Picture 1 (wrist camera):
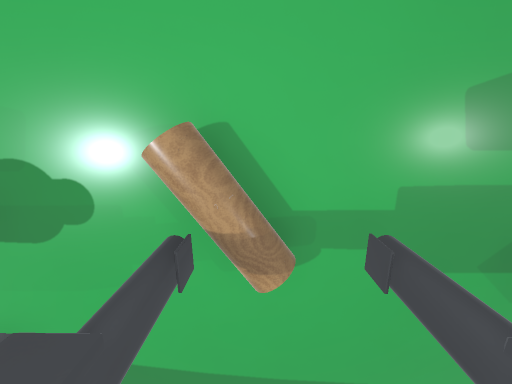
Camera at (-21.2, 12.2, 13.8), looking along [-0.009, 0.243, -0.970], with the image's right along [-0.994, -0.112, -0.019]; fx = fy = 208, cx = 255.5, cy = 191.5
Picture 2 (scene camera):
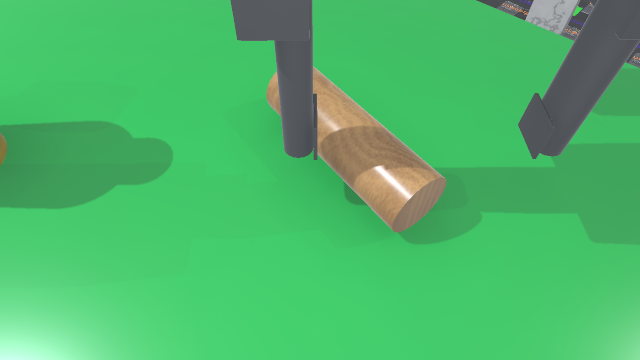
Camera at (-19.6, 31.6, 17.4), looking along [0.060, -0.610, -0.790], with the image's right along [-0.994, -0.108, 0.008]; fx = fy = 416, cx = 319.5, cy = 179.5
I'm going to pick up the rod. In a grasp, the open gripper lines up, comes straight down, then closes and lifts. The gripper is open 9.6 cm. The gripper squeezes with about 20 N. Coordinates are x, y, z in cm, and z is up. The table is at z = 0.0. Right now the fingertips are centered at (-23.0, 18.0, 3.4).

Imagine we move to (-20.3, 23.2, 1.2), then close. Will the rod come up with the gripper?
No

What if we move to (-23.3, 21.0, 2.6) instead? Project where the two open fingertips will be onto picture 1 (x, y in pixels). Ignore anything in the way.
(200, 288) and (353, 289)

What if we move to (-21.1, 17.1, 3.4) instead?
(159, 232) and (336, 232)
